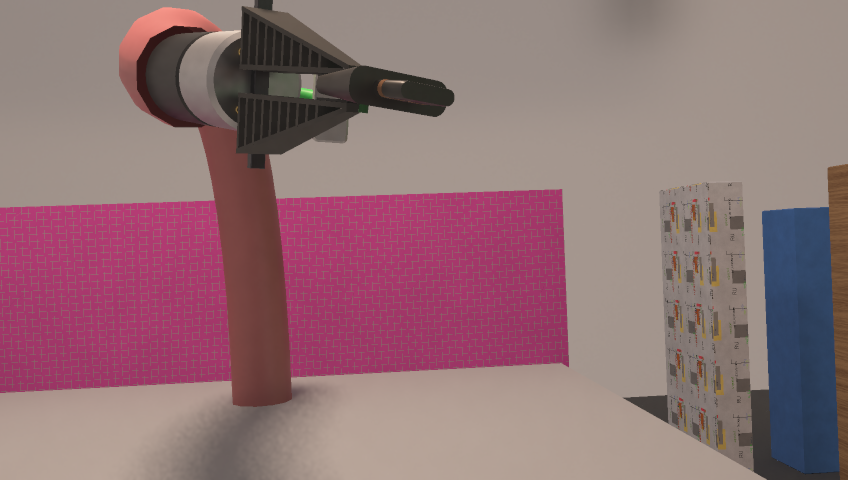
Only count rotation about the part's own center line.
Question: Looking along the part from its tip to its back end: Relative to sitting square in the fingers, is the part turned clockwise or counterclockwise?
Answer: clockwise
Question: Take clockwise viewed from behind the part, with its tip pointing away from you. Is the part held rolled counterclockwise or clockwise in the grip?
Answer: counterclockwise
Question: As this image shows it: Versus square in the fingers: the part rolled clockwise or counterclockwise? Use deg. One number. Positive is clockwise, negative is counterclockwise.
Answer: 5
